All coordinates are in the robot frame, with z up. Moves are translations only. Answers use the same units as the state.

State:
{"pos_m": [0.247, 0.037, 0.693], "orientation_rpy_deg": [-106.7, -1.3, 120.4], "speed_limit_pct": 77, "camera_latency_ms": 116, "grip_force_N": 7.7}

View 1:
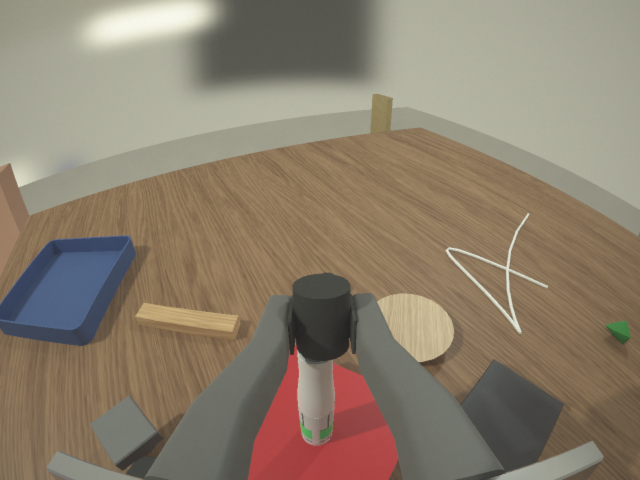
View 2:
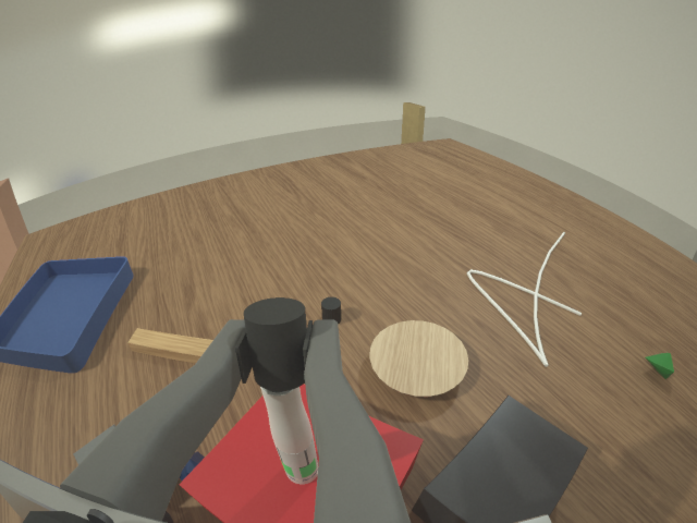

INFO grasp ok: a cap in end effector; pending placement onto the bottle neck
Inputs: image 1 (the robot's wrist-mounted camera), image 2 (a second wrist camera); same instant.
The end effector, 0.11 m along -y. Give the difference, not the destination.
[0.000, -0.110, 0.000]

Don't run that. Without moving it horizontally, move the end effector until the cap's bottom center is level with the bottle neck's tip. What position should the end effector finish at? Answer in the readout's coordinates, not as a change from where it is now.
[0.247, 0.037, 0.686]
